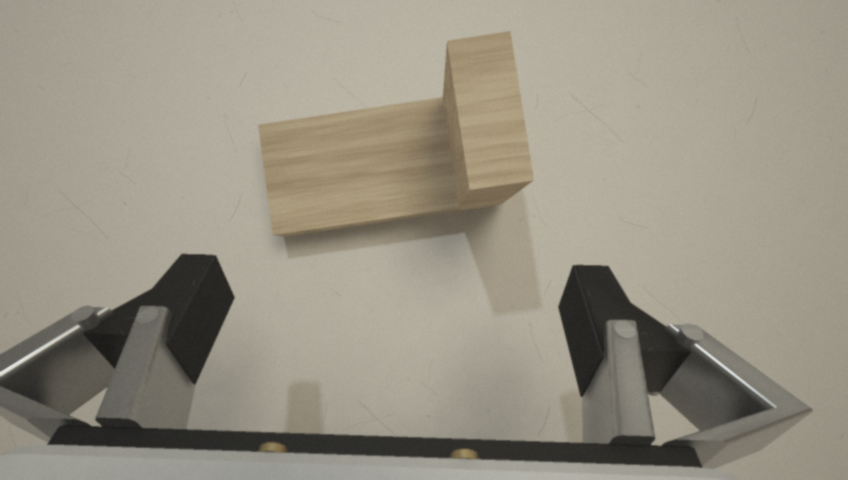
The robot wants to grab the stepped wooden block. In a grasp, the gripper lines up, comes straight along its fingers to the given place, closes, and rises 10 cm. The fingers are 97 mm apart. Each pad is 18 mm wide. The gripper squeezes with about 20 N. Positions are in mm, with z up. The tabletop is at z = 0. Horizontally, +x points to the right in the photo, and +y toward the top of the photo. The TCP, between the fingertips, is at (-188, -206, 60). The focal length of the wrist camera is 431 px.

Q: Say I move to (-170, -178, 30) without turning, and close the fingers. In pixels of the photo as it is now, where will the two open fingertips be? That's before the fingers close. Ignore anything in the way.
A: (317, 195) and (587, 201)

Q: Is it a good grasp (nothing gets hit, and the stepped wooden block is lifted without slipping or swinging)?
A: Yes.

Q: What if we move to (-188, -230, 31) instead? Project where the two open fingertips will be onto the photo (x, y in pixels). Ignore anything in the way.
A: (263, 342) and (539, 351)

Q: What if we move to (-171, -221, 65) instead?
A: (277, 331) and (630, 342)

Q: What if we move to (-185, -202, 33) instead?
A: (269, 263) and (546, 271)

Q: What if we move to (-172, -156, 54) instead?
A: (289, 112) and (606, 119)
